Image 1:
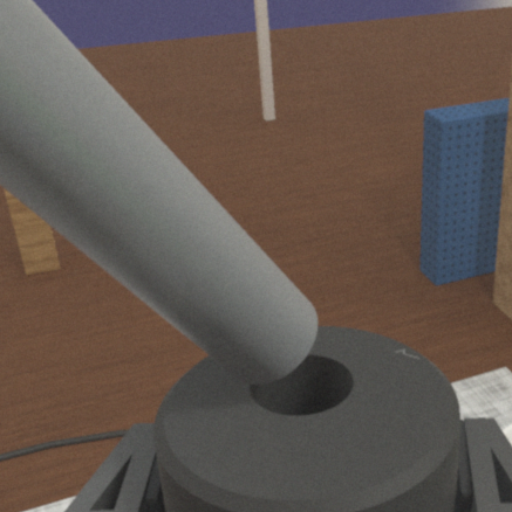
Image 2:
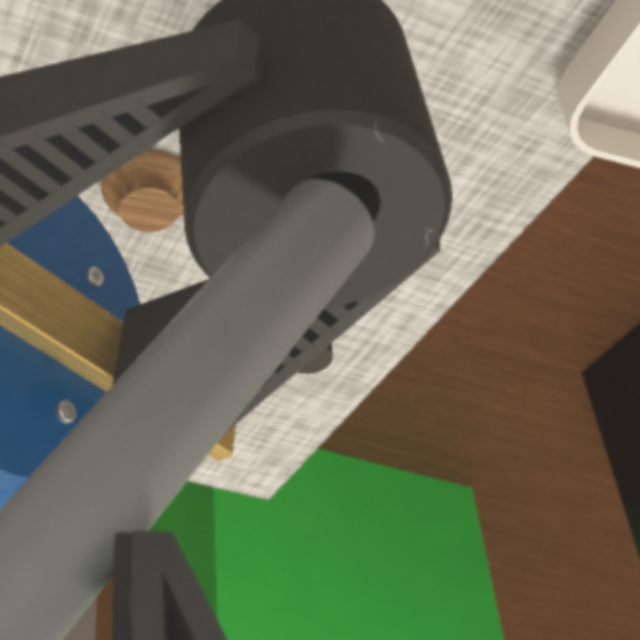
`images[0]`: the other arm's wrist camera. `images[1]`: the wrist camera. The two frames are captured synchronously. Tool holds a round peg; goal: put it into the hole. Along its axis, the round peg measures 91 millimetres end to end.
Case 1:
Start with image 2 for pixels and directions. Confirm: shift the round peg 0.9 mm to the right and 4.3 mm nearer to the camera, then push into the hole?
Not yet. That move goes the wrong way. Tilt the round peg's back end 33 degrees to the right and 11 degrees further from the camera, pivoting on its leading end. Shift the round peg 0.9 mm to the right and 4.3 mm further from the camera. Then guide it straight in.
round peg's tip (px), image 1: [271, 337]
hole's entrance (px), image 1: [301, 383]
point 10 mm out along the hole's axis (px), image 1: [298, 327]
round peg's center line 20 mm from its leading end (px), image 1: [193, 263]
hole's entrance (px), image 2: [332, 208]
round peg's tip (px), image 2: [328, 221]
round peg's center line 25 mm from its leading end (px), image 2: [248, 315]
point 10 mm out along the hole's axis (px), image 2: [340, 250]
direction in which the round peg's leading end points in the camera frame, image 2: [0.57, -0.60, 0.56]
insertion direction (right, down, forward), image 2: [0.00, -0.74, 0.67]
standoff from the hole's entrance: 7.5 mm
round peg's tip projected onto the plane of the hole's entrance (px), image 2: [322, 190]
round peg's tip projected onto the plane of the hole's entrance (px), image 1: [274, 379]

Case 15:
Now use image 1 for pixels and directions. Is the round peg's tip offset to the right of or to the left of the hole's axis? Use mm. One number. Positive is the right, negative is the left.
-4.0

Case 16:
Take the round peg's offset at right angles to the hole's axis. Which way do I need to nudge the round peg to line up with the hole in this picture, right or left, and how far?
Right, 4.0 mm

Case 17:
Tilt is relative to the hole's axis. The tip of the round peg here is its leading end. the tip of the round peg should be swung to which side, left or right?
left
